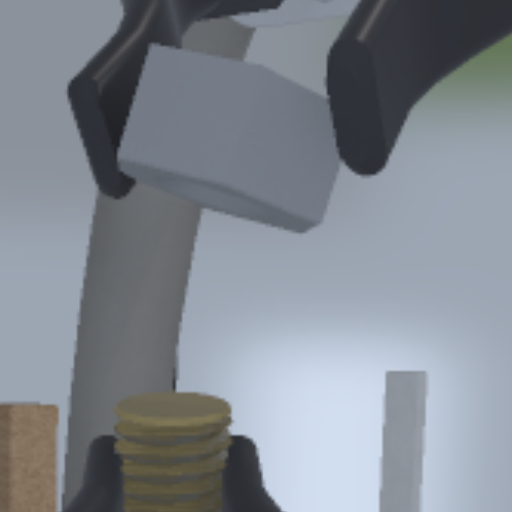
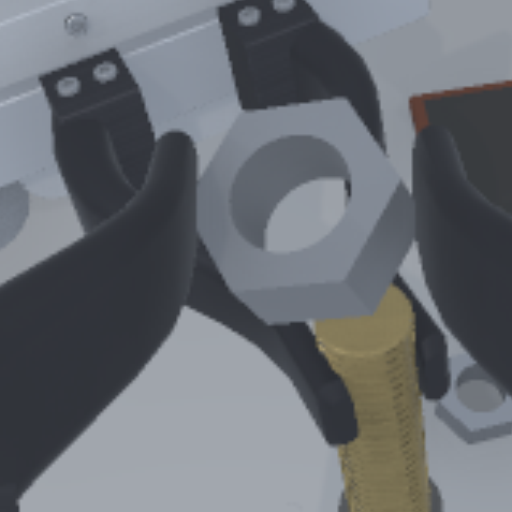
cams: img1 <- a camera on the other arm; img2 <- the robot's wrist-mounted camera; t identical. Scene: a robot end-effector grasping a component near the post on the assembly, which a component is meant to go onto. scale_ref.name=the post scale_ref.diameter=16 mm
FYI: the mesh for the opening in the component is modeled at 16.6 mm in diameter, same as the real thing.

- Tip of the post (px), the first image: x=172, y=404
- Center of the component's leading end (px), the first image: x=215, y=198
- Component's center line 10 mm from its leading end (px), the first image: x=240, y=119
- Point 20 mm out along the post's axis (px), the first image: x=172, y=248
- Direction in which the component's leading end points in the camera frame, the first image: [-0.30, 0.94, 0.15]
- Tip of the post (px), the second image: x=362, y=314
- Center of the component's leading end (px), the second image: x=321, y=232
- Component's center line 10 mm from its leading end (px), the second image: x=298, y=203
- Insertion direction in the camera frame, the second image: [0.12, 0.67, 0.74]
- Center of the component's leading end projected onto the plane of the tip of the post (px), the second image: x=340, y=341
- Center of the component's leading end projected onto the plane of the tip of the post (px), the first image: x=212, y=399
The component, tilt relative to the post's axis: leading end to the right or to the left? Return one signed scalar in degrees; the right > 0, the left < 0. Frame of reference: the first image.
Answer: -17
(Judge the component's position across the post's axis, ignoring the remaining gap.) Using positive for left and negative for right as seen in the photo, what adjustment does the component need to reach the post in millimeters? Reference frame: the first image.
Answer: +5 mm
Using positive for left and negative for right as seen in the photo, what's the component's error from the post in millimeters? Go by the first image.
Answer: -5 mm
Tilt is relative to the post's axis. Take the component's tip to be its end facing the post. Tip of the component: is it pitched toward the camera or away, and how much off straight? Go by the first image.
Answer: Toward, 11°
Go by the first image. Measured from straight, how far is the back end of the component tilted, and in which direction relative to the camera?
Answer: 11°, away from the camera
